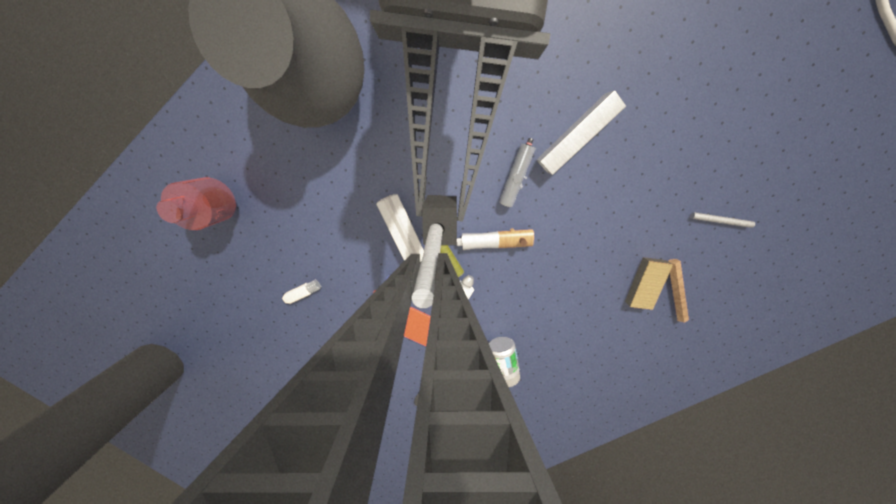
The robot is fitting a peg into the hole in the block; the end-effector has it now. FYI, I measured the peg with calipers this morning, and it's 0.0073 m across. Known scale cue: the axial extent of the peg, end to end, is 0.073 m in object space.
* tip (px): (435, 230)
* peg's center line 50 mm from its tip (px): (428, 268)
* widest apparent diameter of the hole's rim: 13 px
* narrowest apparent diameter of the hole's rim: 12 px
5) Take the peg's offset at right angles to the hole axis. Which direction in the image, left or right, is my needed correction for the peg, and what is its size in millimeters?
Right, 1.2 mm
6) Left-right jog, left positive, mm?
-1.2 mm
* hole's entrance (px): (438, 229)
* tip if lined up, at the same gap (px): (436, 239)
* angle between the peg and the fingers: 0 deg
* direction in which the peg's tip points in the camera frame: [0.01, -0.38, 0.92]
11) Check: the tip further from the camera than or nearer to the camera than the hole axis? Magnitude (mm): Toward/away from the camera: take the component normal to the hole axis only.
nearer, 5.1 mm
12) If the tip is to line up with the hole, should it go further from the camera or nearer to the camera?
further
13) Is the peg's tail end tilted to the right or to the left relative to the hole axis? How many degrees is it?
0 deg
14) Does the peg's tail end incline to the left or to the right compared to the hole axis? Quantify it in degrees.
0 deg
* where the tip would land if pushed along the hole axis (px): (437, 221)
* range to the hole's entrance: 18.5 cm
